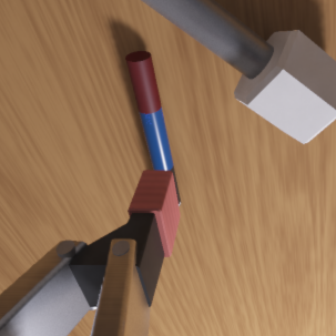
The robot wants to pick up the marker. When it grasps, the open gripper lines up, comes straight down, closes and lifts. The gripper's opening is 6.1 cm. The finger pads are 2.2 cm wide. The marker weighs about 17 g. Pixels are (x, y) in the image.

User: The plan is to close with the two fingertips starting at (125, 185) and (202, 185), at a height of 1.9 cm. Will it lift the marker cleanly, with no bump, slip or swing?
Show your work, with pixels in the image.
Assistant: Way in: clear.
Between the pads: nothing. They close 0.3 cm short of it.
Answer: No.
